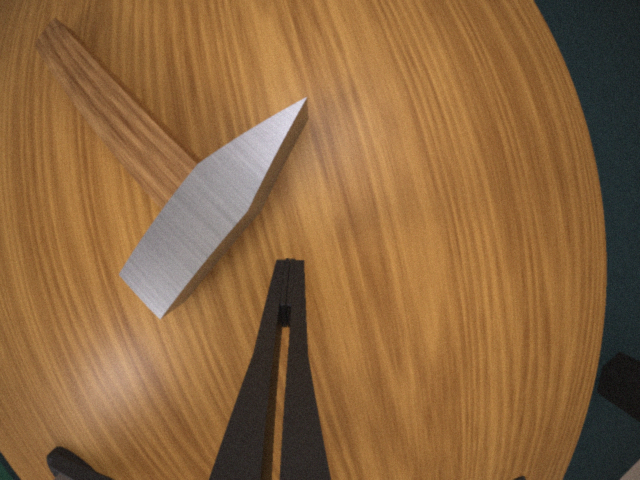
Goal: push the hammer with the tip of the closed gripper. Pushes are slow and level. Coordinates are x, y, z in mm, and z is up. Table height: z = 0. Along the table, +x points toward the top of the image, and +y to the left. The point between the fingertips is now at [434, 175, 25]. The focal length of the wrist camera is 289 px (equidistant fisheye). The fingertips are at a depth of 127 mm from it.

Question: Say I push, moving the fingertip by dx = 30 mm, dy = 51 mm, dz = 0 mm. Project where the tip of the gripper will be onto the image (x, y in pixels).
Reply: [182, 204]

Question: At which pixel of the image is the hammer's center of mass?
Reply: [189, 202]

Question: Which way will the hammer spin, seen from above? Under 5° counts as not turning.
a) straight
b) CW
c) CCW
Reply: a
